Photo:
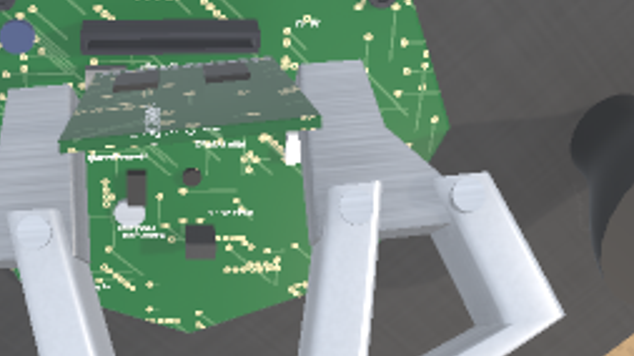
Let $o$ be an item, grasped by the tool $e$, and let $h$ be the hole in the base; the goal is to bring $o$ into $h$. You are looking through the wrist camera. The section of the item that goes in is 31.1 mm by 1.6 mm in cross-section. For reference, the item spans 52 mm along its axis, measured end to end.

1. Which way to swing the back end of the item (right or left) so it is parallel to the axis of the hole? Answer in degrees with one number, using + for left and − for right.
0
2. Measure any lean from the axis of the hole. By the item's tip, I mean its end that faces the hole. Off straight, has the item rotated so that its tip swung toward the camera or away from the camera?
Away from the camera
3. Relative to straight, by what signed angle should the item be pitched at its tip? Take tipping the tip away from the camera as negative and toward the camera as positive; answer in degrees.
+16°
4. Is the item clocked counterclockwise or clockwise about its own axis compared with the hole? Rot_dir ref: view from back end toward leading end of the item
counterclockwise
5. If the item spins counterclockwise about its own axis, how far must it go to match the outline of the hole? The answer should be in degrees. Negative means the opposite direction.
-5
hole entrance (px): (170, 43)
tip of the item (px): (184, 69)
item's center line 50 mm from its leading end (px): (189, 131)
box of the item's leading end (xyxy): [95, 56, 272, 82]
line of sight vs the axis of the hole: 23°
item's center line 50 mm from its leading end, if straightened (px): (196, 237)
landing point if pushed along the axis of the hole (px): (182, 41)
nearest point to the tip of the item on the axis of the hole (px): (171, 71)
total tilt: 16°
